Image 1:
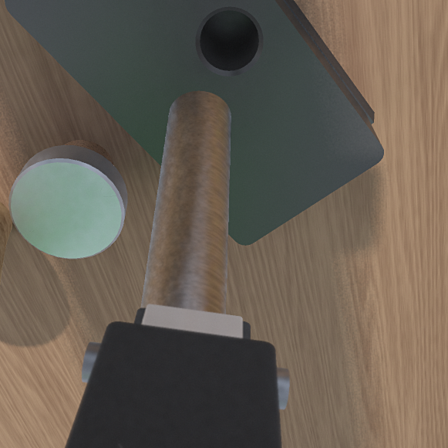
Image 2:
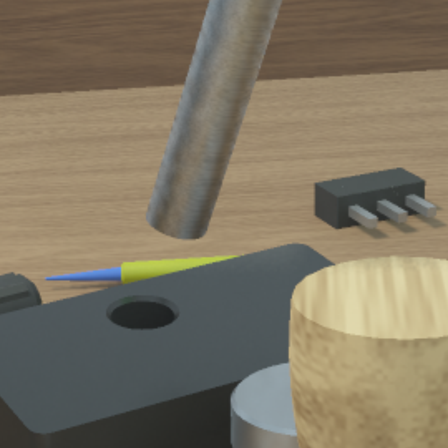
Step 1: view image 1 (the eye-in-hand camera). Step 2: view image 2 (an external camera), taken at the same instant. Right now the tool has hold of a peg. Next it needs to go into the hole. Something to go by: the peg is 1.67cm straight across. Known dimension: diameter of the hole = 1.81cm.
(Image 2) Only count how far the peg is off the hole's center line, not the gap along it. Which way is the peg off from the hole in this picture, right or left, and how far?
Right, 9.0 mm

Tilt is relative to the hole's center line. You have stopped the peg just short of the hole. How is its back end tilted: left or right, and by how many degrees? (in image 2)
Right, 15°

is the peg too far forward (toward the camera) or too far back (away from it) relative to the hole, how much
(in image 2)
too far forward, 9.4 mm

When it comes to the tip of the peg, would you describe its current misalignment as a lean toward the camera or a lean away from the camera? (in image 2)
Away

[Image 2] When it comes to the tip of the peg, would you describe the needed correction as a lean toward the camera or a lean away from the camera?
Toward
